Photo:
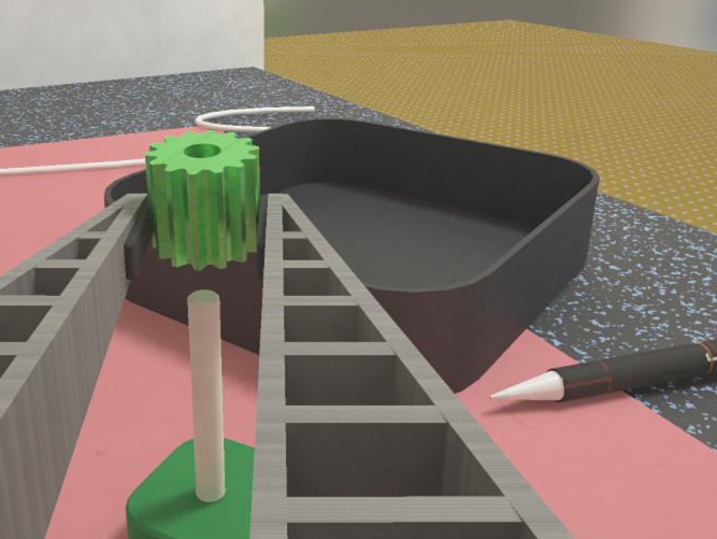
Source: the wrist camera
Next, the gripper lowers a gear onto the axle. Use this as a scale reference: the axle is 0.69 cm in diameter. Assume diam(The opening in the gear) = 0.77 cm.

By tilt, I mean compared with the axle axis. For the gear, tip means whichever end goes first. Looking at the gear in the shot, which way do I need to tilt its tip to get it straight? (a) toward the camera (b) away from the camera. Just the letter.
a

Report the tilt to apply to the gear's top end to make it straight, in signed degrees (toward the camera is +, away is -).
-6°

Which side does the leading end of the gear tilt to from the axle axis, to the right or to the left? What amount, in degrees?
1° right

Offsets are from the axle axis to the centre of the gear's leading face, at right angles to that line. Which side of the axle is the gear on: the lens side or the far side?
the far side

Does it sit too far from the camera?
Yes.

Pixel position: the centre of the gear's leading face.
(207, 242)

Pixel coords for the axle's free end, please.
(203, 295)

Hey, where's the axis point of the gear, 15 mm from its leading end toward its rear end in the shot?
(203, 179)

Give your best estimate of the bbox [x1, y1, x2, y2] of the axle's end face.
[190, 289, 216, 301]

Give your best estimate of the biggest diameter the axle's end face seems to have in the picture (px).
26

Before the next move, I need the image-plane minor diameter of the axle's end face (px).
12

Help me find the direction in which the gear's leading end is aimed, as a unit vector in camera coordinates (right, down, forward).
[0.00, 0.89, 0.46]

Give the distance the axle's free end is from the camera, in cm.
17.0 cm

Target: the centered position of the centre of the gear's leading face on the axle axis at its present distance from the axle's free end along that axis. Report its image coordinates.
(201, 249)

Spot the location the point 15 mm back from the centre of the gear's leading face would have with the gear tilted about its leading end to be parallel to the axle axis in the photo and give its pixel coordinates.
(204, 176)

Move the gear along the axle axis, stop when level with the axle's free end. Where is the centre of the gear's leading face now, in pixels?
(208, 288)

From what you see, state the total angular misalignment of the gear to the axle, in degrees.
6
